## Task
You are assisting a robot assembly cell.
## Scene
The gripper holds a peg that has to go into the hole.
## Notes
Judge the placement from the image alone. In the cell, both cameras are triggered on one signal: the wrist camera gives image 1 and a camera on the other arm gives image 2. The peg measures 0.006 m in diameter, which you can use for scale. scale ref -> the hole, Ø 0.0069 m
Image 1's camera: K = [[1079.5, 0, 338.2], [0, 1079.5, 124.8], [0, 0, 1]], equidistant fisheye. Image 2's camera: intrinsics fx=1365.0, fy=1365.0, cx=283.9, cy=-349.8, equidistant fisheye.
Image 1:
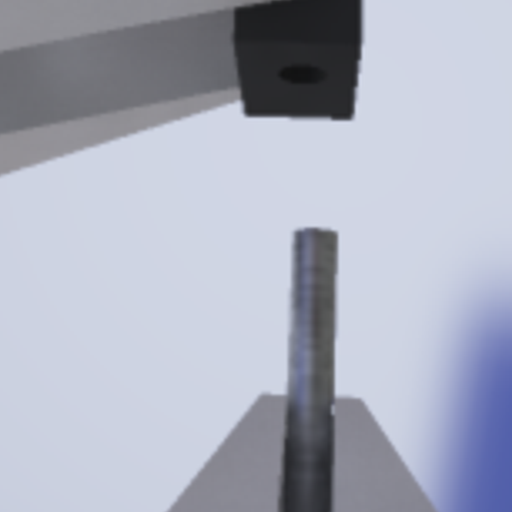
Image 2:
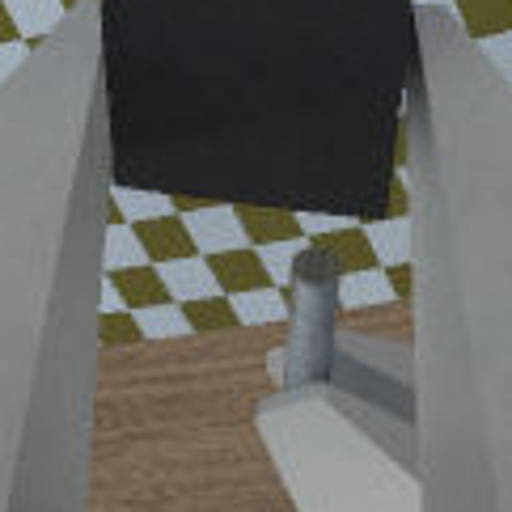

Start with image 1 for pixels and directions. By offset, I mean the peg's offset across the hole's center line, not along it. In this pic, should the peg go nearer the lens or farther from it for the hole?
Farther
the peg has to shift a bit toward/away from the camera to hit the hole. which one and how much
away, 3.2 mm
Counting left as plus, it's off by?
-2.6 mm
